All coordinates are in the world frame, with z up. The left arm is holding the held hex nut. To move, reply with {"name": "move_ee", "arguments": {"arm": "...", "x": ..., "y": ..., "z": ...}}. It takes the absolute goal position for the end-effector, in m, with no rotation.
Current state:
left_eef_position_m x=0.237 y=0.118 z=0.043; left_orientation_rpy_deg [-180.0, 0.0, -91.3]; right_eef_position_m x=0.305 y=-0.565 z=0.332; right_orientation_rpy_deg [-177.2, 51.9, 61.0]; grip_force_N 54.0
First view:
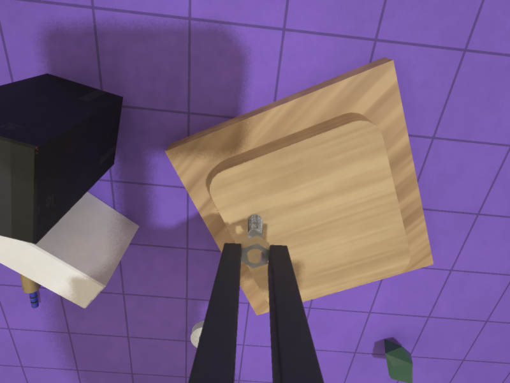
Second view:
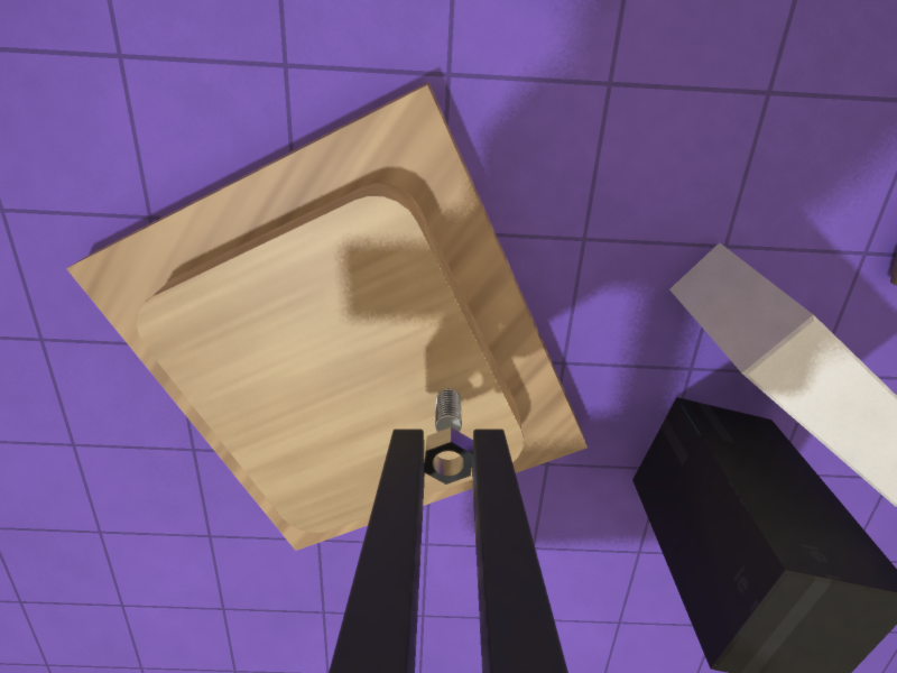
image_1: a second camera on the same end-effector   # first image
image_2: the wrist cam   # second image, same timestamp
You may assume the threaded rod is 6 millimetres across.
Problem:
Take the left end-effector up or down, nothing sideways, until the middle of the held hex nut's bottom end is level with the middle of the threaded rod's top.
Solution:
{"name": "move_ee", "arguments": {"arm": "left", "x": 0.237, "y": 0.118, "z": 0.036}}
